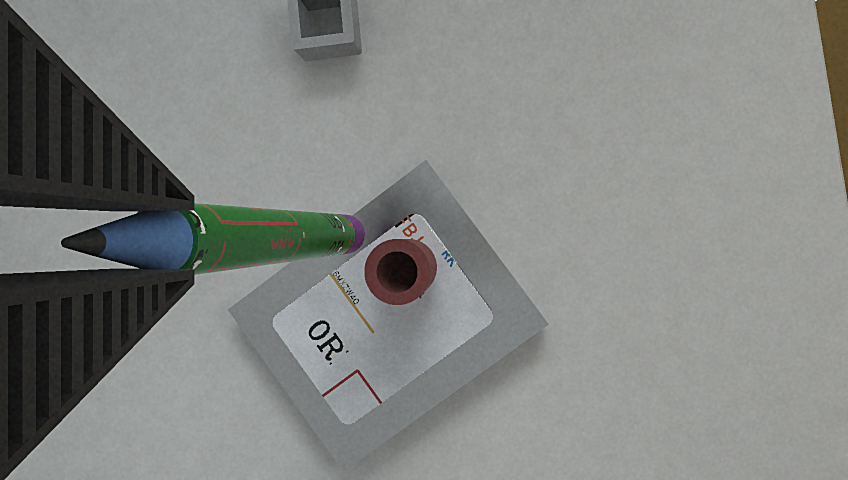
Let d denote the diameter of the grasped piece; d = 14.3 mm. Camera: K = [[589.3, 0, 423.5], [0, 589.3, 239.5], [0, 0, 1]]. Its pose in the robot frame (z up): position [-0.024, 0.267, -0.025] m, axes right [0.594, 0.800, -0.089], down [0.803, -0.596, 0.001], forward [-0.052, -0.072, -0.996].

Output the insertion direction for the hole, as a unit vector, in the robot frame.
[0.00, 0.00, -1.00]
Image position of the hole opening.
(397, 272)
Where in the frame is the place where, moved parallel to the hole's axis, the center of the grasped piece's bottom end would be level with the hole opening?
(347, 234)
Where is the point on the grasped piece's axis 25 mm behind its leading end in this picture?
(323, 235)
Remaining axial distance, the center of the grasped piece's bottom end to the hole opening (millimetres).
Hard to tell from nearly end-on: roughly 0 to 11 mm. A look from the side would help.
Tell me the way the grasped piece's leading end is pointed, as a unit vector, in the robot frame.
[0.04, 0.08, -1.00]
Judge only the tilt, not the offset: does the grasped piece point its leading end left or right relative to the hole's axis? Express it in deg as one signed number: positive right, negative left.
5
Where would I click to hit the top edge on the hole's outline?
(397, 251)
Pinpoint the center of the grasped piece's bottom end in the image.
(346, 234)
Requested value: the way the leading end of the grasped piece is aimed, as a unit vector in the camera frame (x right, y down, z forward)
[0.18, -0.02, 0.98]
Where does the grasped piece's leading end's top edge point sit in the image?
(346, 217)
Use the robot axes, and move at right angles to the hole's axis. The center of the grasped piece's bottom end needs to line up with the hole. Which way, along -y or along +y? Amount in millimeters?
7 mm +y
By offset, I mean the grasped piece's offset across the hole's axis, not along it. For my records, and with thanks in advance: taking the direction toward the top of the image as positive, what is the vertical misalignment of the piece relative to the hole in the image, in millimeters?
+14 mm
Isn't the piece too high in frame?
Yes
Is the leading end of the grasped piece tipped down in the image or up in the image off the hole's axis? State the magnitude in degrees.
1 degree up
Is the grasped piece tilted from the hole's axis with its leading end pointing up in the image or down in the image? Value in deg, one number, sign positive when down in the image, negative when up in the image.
-1
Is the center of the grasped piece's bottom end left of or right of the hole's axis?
Left
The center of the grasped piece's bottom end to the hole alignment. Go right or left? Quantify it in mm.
18 mm right
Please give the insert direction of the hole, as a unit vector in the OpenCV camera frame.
[0.09, 0.00, 1.00]
